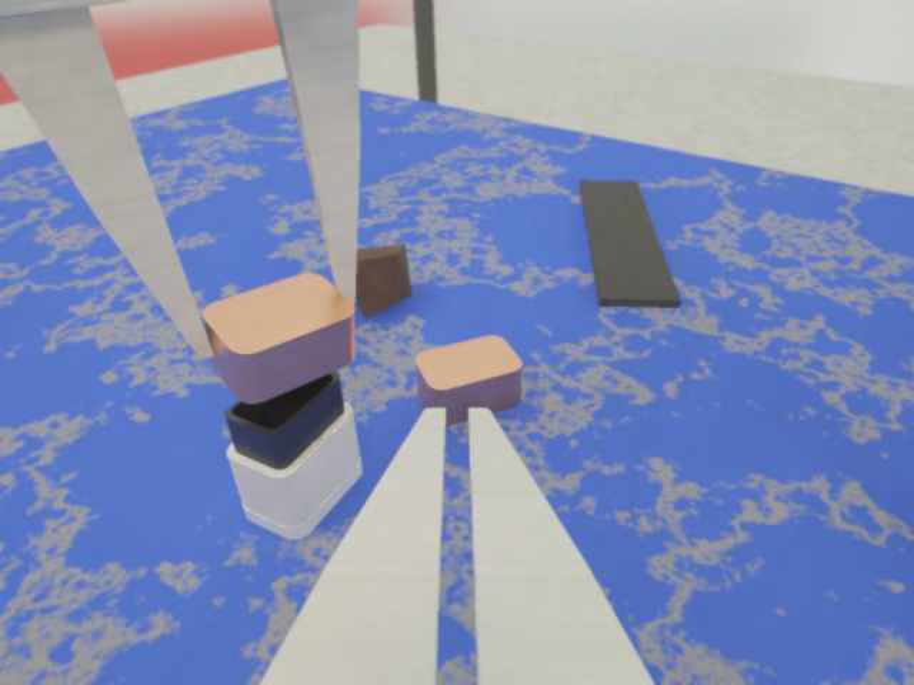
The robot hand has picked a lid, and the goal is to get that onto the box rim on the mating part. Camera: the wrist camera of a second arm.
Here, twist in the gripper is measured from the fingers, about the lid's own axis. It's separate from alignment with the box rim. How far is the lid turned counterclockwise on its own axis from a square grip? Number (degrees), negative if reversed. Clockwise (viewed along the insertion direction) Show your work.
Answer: Across its leading end, its midline runs from (224, 383) to (338, 337)
Square in the fingers, that would run from (220, 376) to (343, 343)
So it's rolled about 9° counterclockwise
=> 9
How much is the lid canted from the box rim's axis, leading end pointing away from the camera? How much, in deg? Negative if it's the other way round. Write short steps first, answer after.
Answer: If it were straight, the lid would be seen about 56° from end-on
It's seen about 49° from end-on
Its upper end leans 56 - 49 = 7° toward the camera, so its leading end points away from the camera
=> 7
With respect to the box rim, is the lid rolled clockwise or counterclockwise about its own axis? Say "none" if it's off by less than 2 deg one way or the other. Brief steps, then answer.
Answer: Across its leading end, its midline runs from (224, 383) to (338, 337)
Matched to the box rim, that would run from (239, 395) to (323, 327)
So it's rolled about 21° clockwise
=> Clockwise
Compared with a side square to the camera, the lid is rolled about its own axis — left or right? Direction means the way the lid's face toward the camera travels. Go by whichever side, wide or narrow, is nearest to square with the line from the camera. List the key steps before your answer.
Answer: Across its leading end, its midline runs from (224, 383) to (338, 337)
Square to the camera, that would run from (217, 364) to (348, 353)
So it's rolled about 26° right
=> Right
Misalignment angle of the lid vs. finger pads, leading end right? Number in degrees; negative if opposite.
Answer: -7
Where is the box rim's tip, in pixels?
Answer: (283, 393)
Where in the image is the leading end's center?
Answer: (284, 359)
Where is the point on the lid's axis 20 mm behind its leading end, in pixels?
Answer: (280, 314)
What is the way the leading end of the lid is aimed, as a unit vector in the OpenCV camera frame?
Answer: [-0.10, 0.77, 0.63]
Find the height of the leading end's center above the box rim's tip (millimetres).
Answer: 13.2 mm
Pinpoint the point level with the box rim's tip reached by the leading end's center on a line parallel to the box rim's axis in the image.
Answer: (290, 388)
